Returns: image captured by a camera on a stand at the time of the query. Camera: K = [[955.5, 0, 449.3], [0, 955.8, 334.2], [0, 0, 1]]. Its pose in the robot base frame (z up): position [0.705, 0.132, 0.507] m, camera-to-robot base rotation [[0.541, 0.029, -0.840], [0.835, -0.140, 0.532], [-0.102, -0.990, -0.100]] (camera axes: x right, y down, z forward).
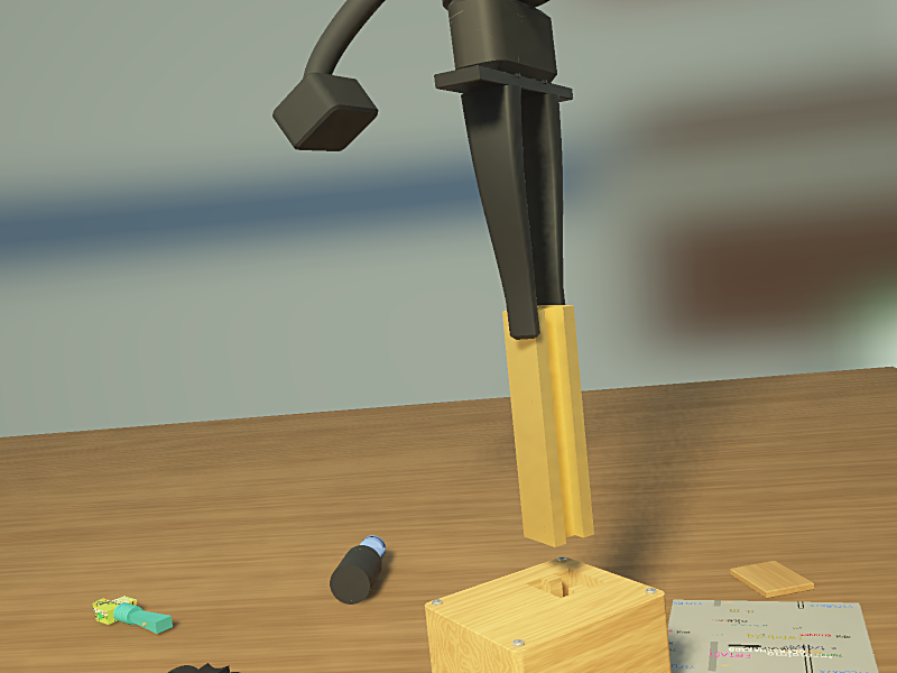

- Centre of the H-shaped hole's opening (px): (564, 582)
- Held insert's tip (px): (558, 535)
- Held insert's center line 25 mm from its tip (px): (554, 485)
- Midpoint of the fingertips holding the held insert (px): (540, 332)
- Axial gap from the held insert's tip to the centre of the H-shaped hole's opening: 23.7 mm
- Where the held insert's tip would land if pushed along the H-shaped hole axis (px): (563, 582)
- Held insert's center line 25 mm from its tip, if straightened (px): (554, 485)
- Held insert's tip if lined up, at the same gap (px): (560, 535)
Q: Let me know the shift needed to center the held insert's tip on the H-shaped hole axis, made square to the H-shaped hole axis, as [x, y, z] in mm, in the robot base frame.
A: [0.3, 0.6, 0.0]
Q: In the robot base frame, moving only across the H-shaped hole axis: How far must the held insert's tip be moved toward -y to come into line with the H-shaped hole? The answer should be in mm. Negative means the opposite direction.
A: -0.6
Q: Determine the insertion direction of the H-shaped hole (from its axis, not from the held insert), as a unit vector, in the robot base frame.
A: [0.00, 0.00, -1.00]
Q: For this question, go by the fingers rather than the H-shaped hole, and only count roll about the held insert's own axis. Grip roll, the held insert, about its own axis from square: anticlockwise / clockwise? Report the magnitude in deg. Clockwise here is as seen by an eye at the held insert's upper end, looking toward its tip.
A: 31 degrees clockwise
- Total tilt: 0 degrees
